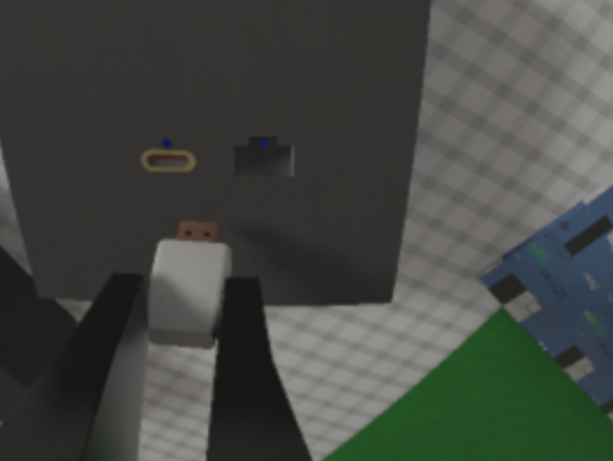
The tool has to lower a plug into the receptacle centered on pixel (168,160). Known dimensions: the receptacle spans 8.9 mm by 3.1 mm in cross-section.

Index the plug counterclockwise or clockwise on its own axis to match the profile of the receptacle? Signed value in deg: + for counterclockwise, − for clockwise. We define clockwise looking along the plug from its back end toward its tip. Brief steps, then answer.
Across its tip, its midline runs from (180, 223) to (221, 226)
Matched to the receptacle, that would run from (180, 223) to (221, 226)
So it's rolled about 0°
Answer: 0

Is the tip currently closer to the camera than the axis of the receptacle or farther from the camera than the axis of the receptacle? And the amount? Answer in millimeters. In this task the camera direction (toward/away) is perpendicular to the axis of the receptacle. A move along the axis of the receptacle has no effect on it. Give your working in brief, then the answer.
Tip at (200, 225), receptacle at (168, 160)
Gap along the axis ≈ 7.2 mm
Pushed straight in, it lands at (203, 203)
Its miss has a component of 35.9 px farther from the camera
Scale that way ≈ 3.9 px/mm
Offset = 35.9 / 3.9 = 9.2 mm
Answer: farther, 9.2 mm

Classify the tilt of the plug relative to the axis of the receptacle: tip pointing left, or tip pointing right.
right

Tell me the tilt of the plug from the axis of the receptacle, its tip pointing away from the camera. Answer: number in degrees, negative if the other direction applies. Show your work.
If it were straight, the plug would be seen about 40° from end-on
It's seen about 50° from end-on
Its back end leans 50 - 40 = 10° farther from the camera, so its tip points closer to the camera
Answer: -10

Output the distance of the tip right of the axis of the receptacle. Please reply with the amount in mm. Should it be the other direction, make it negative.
8.7
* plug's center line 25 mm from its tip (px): (181, 329)
